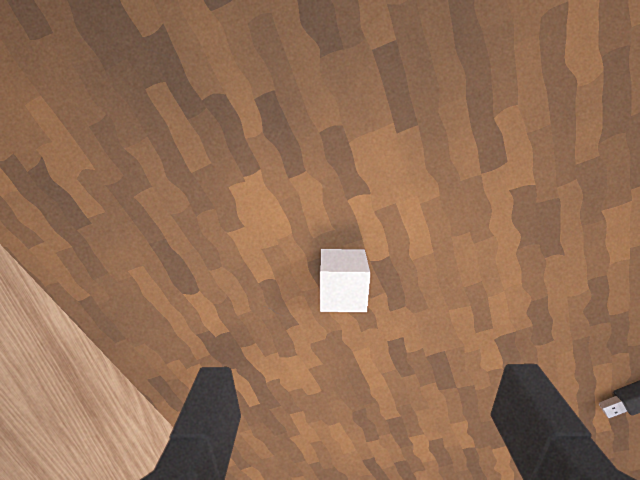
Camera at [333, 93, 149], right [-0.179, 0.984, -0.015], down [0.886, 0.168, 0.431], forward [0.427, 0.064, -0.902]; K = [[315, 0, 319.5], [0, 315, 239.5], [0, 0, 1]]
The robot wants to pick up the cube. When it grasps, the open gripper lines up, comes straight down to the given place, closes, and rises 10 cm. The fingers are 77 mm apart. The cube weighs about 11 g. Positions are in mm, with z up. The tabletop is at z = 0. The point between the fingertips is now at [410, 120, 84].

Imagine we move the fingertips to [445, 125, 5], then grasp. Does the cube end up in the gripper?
No
